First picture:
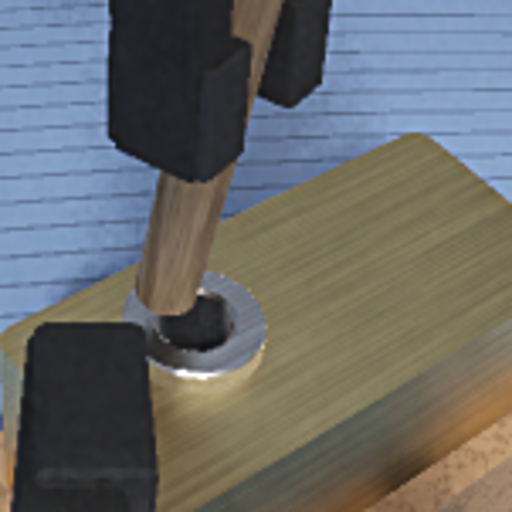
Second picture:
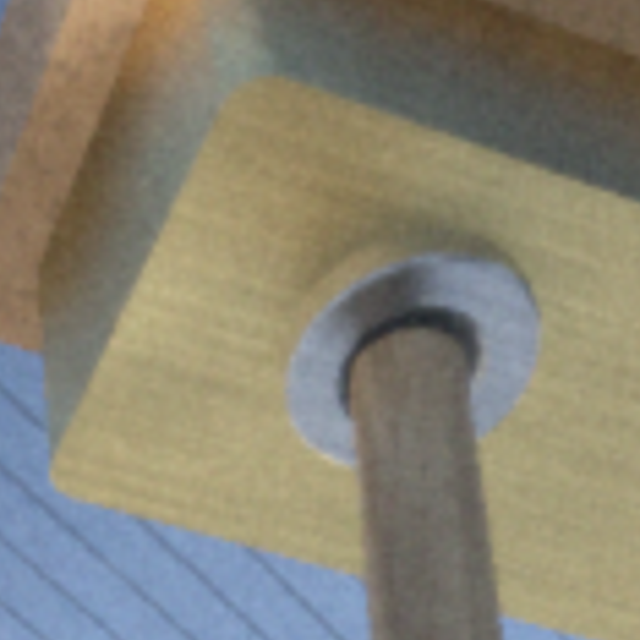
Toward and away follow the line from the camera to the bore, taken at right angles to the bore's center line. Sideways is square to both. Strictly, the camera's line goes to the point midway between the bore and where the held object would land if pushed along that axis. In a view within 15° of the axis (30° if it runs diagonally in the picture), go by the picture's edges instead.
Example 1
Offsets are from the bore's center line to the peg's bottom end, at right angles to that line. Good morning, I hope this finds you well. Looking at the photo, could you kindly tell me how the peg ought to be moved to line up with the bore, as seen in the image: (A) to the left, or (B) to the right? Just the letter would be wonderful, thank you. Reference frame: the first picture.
B
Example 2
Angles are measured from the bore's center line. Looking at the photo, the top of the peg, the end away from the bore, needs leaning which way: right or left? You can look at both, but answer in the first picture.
left
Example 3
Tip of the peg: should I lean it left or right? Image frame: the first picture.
Right.
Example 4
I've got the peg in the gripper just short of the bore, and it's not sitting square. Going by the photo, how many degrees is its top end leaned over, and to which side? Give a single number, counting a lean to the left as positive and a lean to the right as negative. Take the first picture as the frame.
-5.4°
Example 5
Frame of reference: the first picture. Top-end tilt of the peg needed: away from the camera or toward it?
The top end needs tilting 7.9° away from the camera.
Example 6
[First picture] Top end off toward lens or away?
toward
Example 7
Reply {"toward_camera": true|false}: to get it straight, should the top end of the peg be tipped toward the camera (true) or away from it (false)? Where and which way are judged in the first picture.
{"toward_camera": false}
